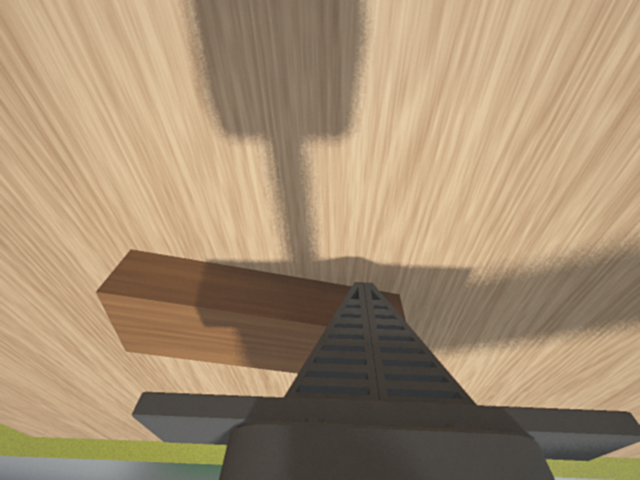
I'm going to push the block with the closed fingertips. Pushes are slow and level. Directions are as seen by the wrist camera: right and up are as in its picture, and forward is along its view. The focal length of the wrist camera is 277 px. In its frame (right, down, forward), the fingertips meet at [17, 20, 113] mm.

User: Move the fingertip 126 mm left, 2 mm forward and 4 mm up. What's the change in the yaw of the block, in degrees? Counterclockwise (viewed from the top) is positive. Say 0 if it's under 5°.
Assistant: 0
